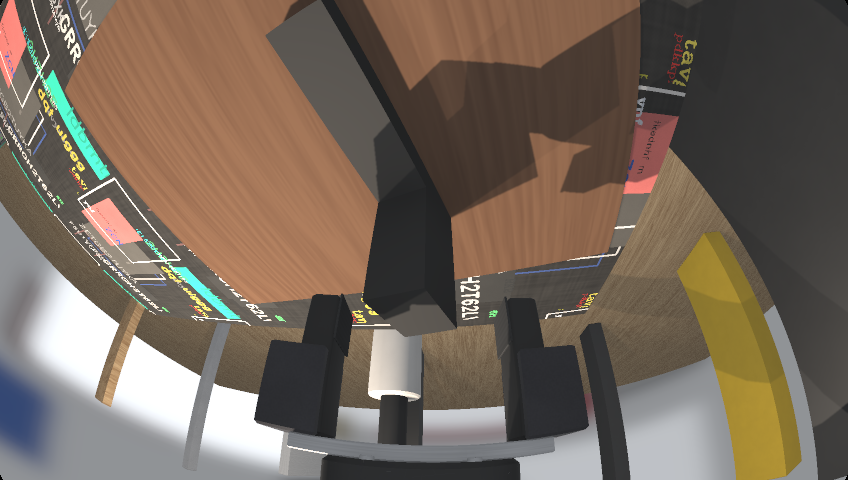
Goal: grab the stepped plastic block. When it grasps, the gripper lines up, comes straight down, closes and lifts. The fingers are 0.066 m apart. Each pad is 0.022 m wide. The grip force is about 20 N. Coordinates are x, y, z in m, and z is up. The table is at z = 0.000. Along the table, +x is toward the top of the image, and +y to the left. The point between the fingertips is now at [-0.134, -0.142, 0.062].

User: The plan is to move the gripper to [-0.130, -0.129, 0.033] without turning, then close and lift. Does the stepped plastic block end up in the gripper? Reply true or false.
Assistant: true
